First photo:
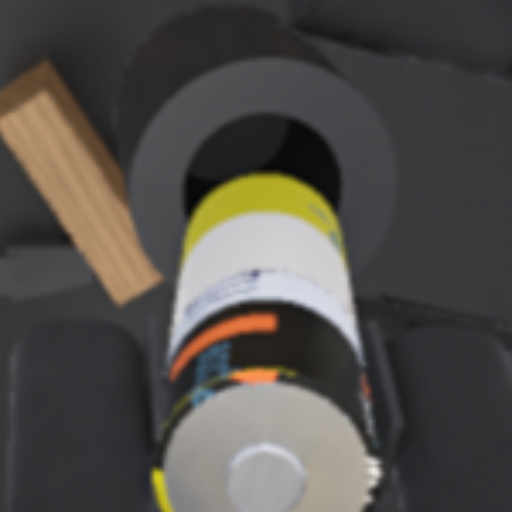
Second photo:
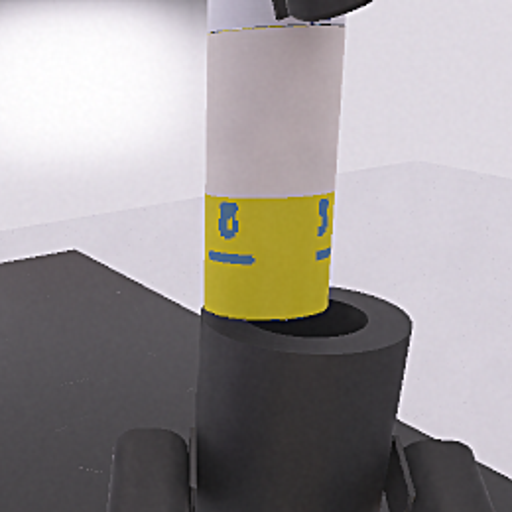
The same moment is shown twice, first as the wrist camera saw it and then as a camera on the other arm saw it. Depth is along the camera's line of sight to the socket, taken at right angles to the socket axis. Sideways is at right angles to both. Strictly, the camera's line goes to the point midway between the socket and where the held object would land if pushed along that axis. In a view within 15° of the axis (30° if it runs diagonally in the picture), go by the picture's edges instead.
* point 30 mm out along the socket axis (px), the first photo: (300, 265)
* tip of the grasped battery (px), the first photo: (262, 248)
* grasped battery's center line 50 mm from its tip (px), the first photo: (264, 407)
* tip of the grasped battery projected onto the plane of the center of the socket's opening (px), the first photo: (260, 244)
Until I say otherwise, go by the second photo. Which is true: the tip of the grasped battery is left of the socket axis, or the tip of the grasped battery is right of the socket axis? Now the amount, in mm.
left, 6.0 mm
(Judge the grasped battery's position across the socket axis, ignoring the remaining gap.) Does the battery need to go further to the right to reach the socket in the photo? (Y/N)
Y
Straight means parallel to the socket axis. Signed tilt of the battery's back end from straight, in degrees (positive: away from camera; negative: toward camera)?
+6°
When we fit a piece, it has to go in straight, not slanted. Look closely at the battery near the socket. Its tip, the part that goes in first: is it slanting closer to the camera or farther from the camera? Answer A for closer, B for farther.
A
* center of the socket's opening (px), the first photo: (261, 191)
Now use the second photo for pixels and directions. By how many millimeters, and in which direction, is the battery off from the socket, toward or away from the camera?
2.8 mm toward the camera
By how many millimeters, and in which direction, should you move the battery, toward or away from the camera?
2.8 mm away from the camera
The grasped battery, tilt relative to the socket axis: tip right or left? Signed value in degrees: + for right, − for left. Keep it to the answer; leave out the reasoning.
3
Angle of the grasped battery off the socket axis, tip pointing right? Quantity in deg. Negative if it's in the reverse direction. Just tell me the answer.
3
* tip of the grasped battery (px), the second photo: (264, 307)
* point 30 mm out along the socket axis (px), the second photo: (328, 105)
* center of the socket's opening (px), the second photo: (304, 315)
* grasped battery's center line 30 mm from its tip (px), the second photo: (273, 92)
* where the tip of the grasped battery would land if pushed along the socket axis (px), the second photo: (263, 319)
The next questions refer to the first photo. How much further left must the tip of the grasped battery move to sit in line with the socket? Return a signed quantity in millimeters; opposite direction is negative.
-2.9
